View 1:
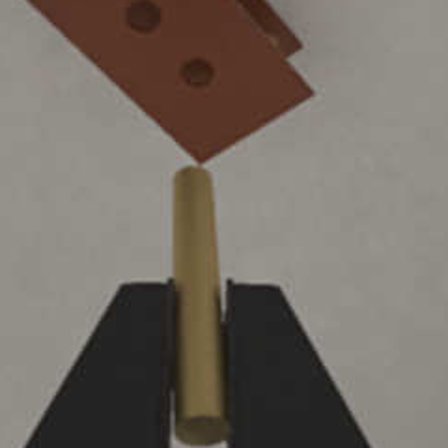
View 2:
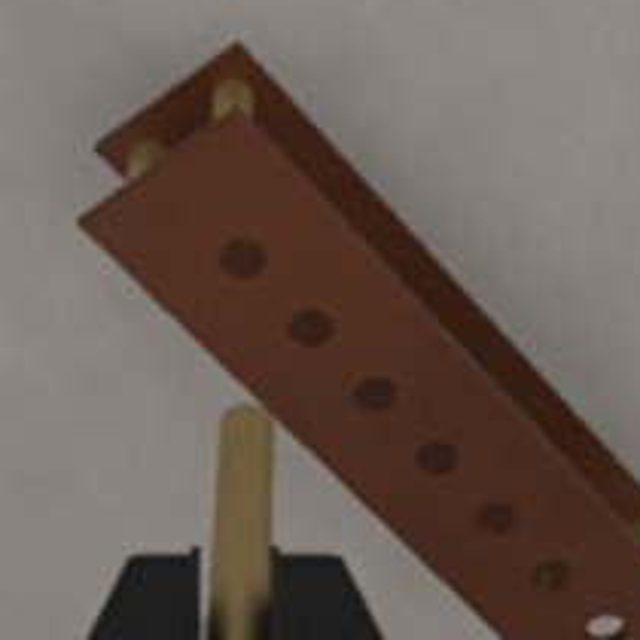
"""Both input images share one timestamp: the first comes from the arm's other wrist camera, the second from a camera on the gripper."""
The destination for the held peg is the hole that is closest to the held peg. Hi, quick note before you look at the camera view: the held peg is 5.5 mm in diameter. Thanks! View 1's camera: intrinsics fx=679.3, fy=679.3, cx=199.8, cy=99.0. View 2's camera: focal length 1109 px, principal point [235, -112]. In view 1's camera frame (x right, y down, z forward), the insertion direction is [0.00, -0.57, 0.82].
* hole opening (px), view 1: [197, 72]
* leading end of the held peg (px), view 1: [192, 180]
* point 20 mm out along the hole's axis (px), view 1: [197, 146]
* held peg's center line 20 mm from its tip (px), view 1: [197, 296]
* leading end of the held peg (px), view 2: [247, 423]
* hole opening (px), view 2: [242, 258]
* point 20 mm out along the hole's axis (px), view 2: [241, 379]
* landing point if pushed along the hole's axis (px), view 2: [247, 253]
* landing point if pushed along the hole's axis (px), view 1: [193, 76]
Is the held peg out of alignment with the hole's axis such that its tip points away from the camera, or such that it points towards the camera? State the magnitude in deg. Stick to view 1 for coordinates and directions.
1° away
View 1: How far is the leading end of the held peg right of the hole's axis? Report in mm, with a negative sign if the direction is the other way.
-1
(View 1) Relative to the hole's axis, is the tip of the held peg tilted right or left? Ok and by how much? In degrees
2° left
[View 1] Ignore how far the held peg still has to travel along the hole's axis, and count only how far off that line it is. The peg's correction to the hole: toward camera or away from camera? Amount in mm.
Toward camera, 1 mm.
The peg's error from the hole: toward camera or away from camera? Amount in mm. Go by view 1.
Away from camera, 1 mm.
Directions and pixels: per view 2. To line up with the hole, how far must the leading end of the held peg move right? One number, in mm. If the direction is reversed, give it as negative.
-1
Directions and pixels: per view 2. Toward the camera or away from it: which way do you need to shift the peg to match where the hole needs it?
Away
